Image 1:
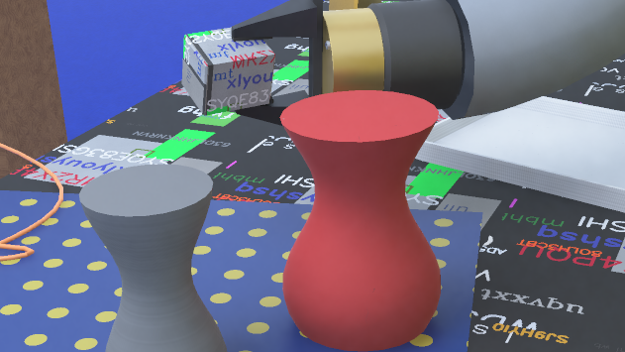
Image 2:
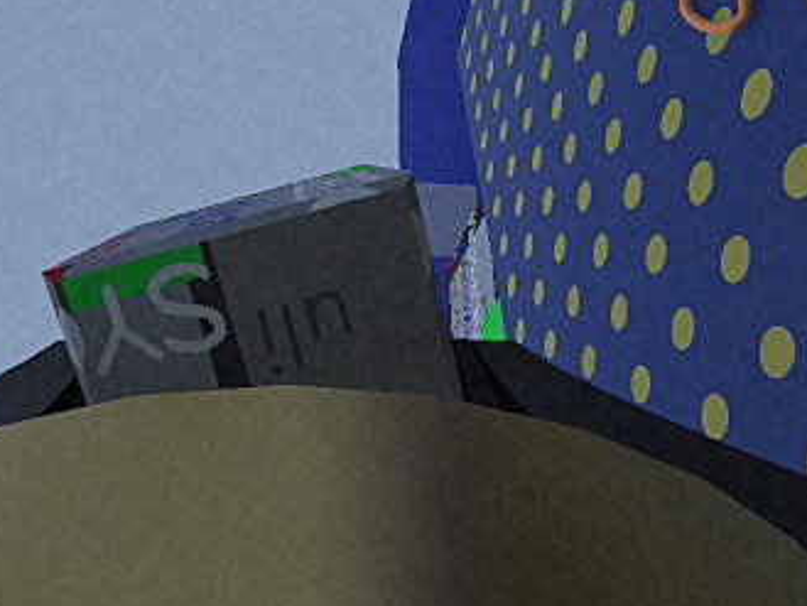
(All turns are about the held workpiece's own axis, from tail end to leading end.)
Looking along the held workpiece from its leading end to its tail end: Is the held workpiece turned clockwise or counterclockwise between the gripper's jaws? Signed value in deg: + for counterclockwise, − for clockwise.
-15.2
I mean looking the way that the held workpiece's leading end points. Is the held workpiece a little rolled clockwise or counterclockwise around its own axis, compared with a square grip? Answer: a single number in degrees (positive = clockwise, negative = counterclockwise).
-15.2
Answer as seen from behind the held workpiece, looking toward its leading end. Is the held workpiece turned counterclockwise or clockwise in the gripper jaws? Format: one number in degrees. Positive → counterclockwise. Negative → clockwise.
15.2
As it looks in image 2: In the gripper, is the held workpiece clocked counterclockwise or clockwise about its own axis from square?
counterclockwise
